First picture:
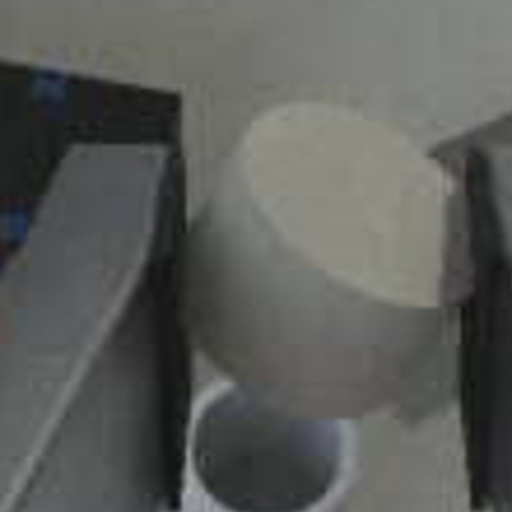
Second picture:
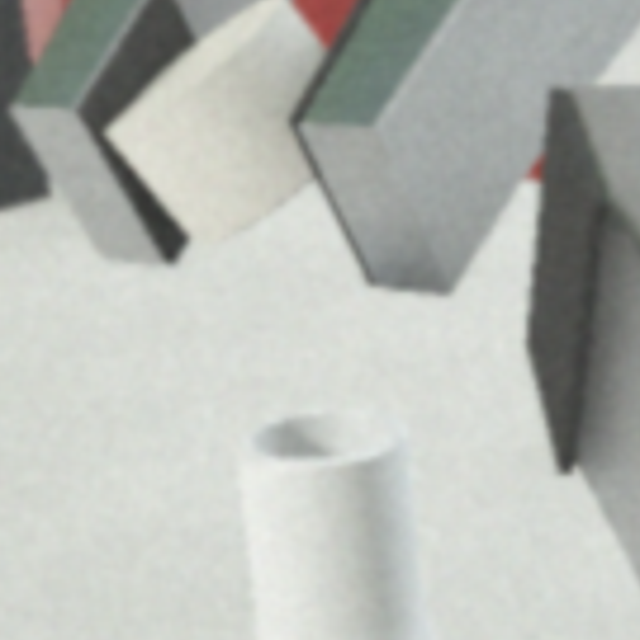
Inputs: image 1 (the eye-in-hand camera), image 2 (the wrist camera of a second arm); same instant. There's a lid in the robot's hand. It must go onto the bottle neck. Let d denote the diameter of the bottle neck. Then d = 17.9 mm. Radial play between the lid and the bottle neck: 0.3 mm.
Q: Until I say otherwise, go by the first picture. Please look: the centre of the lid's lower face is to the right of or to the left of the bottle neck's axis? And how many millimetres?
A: 0.8 mm right
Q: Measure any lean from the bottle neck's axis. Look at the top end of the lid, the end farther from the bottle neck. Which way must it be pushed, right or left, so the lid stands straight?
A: Left
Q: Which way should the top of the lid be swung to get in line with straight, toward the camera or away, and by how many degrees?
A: Toward the camera, 21°
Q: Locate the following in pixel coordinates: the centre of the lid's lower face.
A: [285, 318]
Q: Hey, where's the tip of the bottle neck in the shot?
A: [266, 448]
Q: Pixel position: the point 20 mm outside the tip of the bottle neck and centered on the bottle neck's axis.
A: [272, 359]
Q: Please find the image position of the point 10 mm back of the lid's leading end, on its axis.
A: [340, 239]
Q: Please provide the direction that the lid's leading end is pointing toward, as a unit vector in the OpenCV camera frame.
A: [-0.46, 0.65, 0.61]
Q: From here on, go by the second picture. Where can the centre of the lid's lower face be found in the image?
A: [283, 175]
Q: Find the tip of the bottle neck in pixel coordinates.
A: [320, 435]
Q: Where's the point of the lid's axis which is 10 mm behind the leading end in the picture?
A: [222, 99]
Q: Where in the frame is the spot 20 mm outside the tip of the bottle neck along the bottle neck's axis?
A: [299, 251]
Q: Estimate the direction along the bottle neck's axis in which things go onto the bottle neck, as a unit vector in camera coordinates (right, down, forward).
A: [0.13, 0.96, 0.25]
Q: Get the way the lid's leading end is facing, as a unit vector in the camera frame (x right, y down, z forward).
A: [0.62, 0.76, 0.21]
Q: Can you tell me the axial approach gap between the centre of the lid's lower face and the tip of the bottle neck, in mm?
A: 27.9
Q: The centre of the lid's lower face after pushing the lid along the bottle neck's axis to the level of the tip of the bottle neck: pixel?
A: [313, 434]
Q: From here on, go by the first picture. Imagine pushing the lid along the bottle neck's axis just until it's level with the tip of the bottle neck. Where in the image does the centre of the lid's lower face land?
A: [275, 449]
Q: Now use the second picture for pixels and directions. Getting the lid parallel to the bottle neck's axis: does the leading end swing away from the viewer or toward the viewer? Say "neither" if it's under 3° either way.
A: neither
